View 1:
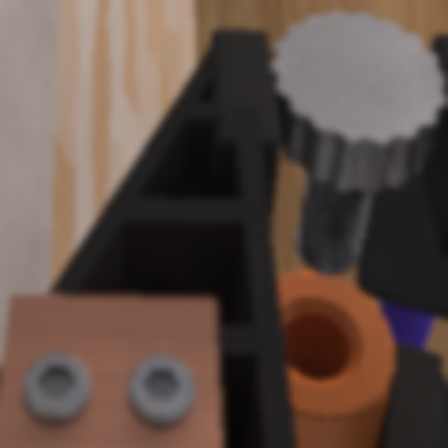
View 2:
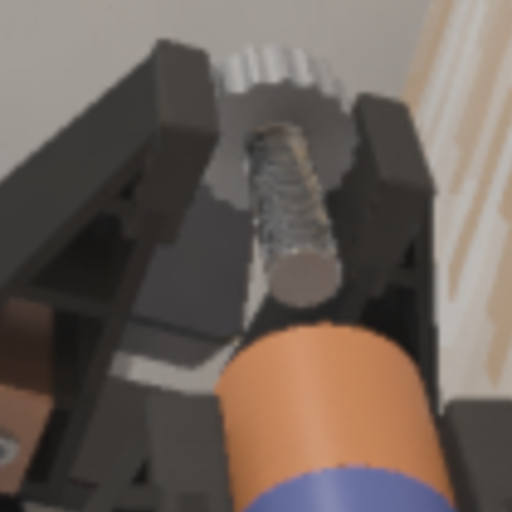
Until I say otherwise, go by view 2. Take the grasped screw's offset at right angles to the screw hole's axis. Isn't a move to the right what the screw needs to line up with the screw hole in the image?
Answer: No
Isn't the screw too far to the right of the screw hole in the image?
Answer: Yes
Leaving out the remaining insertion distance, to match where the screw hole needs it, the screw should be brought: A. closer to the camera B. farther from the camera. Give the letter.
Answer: B
